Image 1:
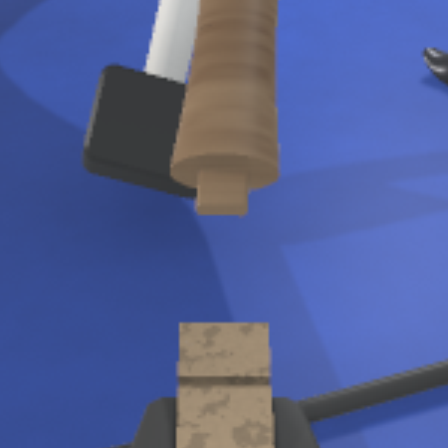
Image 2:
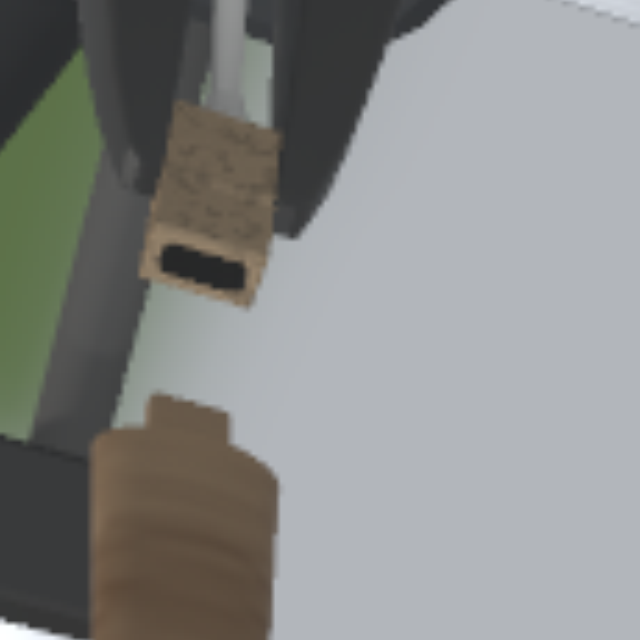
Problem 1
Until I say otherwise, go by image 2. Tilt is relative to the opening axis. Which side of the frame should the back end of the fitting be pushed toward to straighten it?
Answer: Left
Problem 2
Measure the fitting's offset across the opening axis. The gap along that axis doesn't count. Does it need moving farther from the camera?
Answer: Yes.
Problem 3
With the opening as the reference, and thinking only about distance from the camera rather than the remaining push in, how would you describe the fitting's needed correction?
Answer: Further from the camera
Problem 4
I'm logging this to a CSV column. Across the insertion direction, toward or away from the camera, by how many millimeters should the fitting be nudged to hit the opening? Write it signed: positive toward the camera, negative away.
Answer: -2
